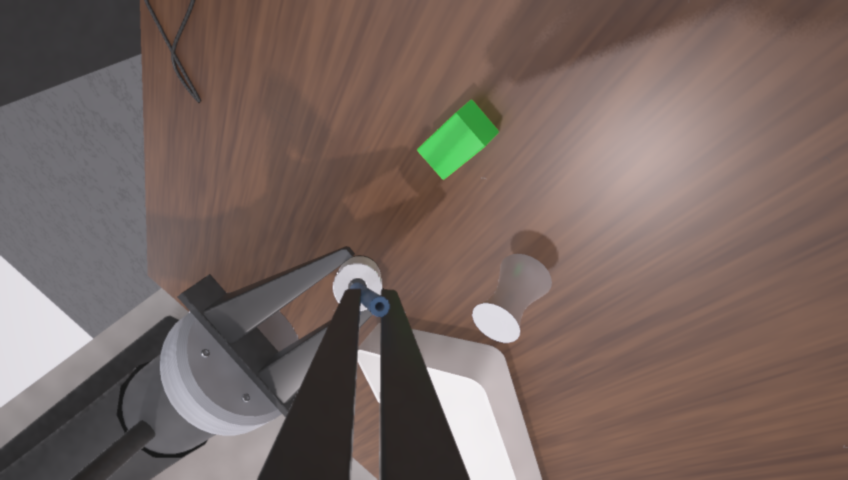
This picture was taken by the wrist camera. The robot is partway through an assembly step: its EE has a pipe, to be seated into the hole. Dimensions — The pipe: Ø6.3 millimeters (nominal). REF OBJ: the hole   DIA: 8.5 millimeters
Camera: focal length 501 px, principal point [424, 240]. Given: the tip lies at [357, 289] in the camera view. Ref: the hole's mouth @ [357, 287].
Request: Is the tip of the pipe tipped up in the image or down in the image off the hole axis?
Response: down
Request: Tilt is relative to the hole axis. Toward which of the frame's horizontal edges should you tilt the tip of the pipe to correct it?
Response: Toward the top edge
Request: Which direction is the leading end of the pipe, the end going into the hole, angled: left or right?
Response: left
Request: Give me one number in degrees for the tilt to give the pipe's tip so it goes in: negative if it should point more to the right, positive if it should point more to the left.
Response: -8°
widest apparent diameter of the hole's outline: 19 px
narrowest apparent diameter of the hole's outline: 19 px
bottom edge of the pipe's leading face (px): [357, 297]
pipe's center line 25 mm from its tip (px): [364, 295]
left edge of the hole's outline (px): [347, 287]
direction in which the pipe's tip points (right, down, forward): [-0.24, 0.01, 0.97]
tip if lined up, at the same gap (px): [357, 289]
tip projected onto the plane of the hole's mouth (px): [357, 287]
